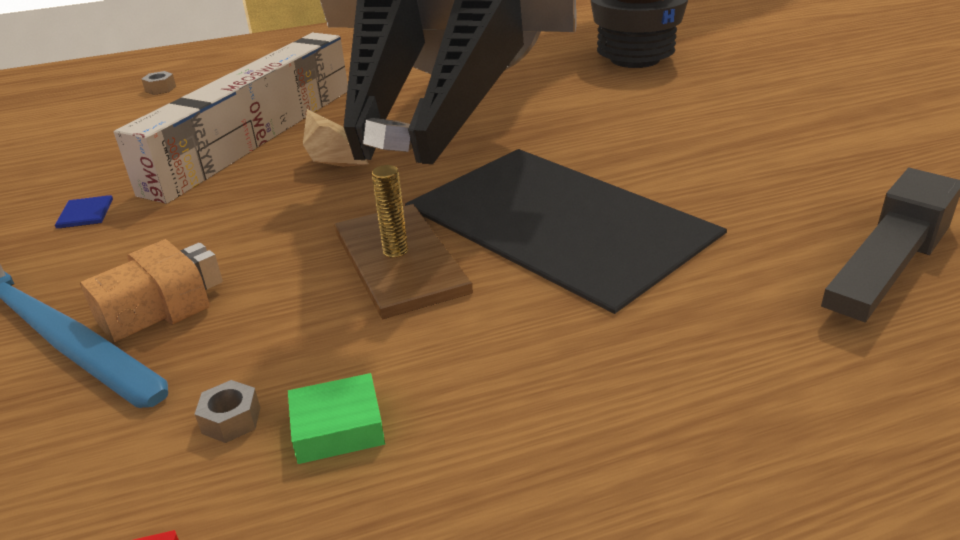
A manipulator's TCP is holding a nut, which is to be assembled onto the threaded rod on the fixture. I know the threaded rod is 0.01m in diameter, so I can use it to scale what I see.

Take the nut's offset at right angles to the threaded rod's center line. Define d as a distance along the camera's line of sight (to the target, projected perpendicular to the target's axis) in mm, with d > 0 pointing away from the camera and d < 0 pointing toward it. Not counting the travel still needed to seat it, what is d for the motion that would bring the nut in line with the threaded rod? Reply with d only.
1.9

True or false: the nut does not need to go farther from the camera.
False

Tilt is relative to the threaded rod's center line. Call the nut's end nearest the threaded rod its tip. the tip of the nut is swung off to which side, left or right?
left

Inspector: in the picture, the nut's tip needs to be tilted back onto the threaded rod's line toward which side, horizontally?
Right

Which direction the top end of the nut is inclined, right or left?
It is inclined to the right.

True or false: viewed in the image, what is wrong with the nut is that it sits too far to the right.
True

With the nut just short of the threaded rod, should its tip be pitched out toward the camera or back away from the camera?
Back away from the camera

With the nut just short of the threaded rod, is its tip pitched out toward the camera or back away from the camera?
Out toward the camera

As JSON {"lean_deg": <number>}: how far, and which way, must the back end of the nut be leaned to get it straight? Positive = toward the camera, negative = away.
{"lean_deg": 15.7}
